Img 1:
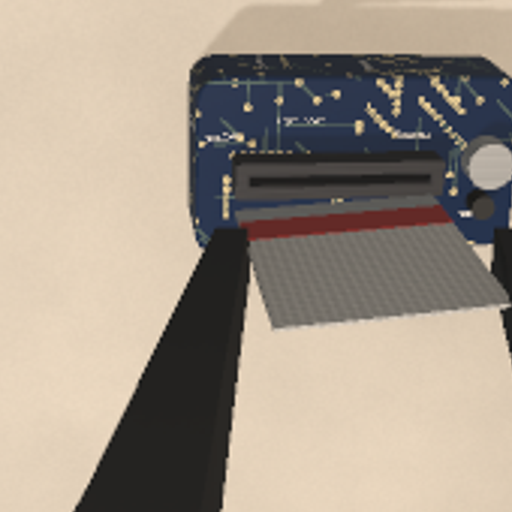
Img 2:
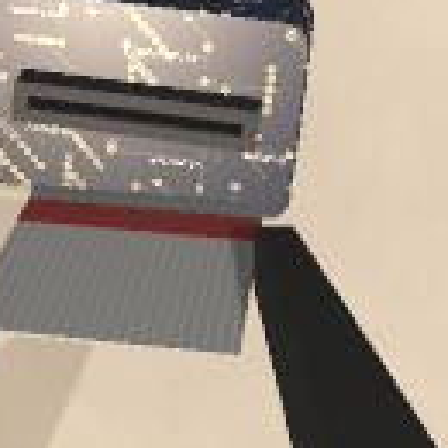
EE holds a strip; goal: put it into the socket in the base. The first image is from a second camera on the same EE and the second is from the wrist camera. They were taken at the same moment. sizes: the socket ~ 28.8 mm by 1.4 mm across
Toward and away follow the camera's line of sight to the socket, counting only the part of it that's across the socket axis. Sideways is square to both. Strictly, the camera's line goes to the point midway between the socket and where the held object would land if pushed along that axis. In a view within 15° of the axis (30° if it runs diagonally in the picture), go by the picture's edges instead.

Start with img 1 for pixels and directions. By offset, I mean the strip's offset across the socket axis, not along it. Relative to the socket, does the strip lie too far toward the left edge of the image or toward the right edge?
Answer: It lies too far toward the left edge.

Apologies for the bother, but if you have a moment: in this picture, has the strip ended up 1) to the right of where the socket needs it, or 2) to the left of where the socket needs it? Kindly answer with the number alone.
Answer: 2

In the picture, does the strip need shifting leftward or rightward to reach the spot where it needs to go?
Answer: It needs shifting rightward.

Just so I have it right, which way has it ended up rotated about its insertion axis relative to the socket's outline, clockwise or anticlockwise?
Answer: Anticlockwise

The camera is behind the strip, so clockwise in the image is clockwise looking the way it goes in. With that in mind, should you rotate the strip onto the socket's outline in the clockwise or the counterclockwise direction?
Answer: Rotate it in the clockwise direction.

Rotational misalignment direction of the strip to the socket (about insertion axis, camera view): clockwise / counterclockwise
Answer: counterclockwise

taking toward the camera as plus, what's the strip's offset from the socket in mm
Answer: +5 mm
